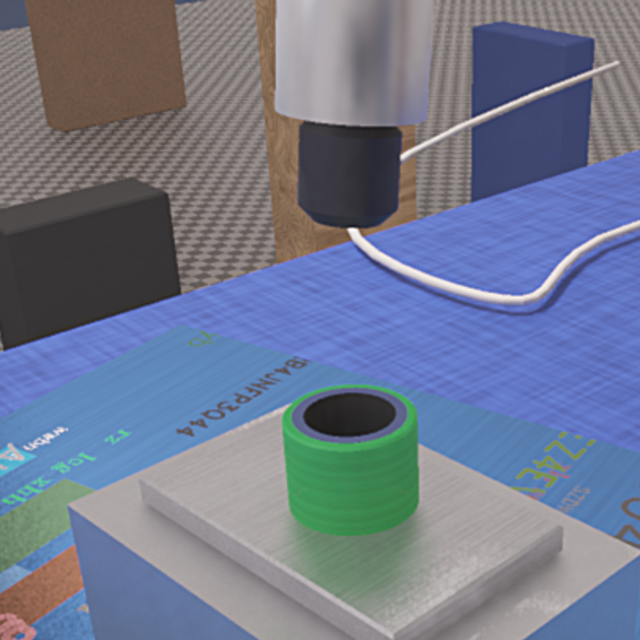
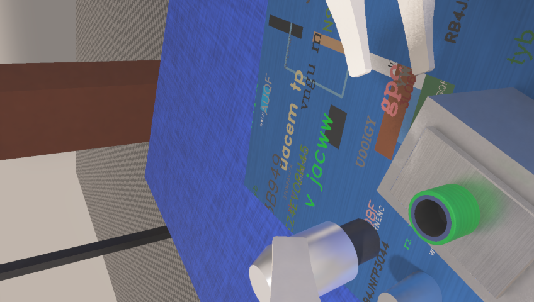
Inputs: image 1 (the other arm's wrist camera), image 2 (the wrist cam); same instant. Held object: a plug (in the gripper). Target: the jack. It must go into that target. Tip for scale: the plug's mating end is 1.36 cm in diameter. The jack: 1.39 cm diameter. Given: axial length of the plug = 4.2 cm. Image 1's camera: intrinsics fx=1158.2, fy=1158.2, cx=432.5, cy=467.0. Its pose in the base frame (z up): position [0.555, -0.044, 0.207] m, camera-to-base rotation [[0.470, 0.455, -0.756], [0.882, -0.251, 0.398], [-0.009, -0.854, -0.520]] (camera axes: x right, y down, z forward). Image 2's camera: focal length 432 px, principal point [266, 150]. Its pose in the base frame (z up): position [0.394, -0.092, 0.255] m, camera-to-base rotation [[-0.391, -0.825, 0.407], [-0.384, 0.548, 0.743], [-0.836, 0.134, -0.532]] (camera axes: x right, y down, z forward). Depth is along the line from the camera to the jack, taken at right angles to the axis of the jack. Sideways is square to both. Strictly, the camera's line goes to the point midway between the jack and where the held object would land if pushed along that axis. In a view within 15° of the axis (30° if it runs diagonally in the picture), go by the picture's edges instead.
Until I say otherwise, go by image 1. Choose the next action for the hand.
Tilt the plug's tail end 5 degrees left and 6 degrees toward the camera, pivoting on its tip. Shift the plug 0.0010 m left and 0.0006 m away from the camera. Then push it straight in.
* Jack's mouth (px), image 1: [349, 414]
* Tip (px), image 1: [347, 220]
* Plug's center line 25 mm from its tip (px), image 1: [354, 23]
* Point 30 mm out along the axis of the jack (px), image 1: [339, 220]
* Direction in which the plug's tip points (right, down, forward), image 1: [-0.07, 0.90, 0.42]
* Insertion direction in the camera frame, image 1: [0.01, 0.85, 0.52]
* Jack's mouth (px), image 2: [430, 218]
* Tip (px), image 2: [369, 236]
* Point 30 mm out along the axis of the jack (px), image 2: [372, 237]
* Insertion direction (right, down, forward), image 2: [0.84, -0.13, 0.53]
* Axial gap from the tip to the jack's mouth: 0.0302 m
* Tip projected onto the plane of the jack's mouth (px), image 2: [427, 216]
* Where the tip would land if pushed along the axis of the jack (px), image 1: [356, 416]
